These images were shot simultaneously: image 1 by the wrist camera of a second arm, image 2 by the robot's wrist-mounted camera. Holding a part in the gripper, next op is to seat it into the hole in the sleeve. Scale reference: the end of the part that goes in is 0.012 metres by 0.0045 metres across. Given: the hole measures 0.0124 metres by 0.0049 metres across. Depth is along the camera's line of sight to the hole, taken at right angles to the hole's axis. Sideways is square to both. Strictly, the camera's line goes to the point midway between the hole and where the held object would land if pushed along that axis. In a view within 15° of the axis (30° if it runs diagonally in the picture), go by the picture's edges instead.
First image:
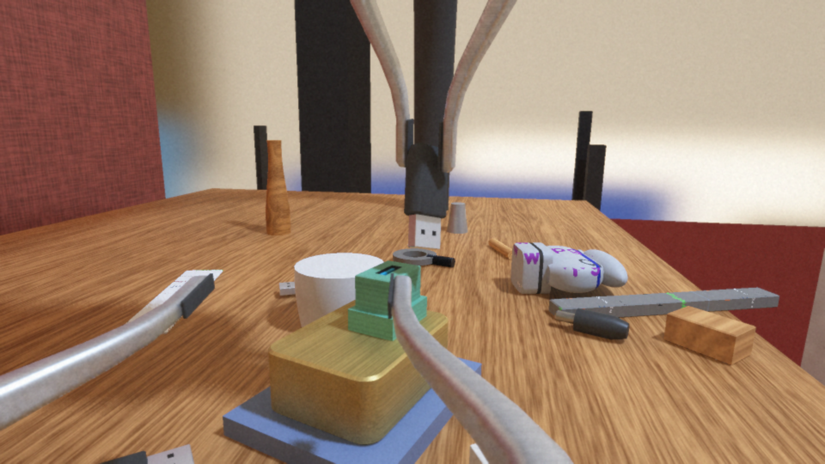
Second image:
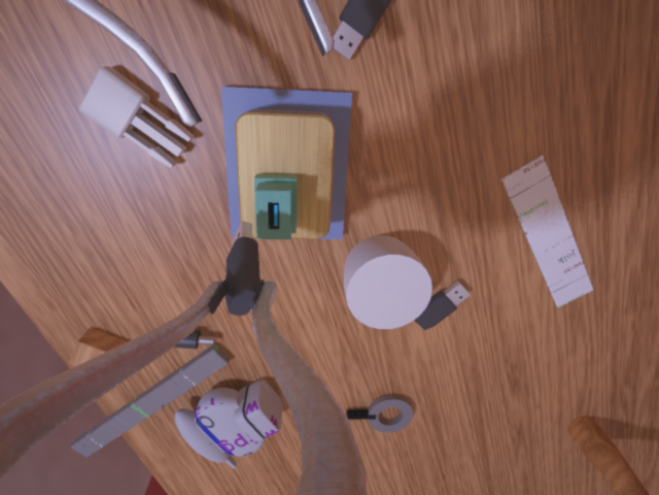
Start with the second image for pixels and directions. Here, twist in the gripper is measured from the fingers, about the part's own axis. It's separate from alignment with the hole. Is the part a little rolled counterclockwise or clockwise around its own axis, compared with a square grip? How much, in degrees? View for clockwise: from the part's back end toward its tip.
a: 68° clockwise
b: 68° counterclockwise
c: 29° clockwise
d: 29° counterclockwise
c
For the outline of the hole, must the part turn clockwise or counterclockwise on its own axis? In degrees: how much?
24° counterclockwise
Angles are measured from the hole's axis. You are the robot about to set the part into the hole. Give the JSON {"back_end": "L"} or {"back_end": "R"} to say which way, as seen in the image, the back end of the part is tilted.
{"back_end": "R"}
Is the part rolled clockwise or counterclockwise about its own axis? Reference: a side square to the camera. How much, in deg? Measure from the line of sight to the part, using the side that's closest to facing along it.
20° clockwise
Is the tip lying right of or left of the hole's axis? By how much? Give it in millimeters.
10.6 mm left
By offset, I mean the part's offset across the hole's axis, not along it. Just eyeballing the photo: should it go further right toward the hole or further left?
It should go further right.
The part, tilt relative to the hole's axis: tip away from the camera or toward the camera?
toward
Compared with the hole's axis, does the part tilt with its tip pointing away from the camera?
no
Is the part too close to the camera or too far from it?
Too far
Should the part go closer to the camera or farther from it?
Closer
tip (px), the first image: (424, 248)
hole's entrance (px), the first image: (388, 270)
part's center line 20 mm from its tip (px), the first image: (426, 195)
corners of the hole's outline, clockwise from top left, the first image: (374, 273), (391, 265), (402, 266), (385, 275)
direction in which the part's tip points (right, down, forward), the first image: [-0.04, 0.99, -0.12]
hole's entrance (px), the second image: (273, 216)
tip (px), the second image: (241, 232)
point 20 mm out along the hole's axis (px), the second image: (269, 233)
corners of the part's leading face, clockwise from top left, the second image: (241, 220), (252, 223), (242, 243), (231, 241)
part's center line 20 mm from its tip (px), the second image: (242, 266)
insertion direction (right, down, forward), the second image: [-0.06, -0.41, 0.91]
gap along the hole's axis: 9.1 mm
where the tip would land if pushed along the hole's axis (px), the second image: (245, 224)
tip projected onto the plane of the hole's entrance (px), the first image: (423, 272)
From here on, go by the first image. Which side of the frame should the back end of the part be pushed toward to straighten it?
Left
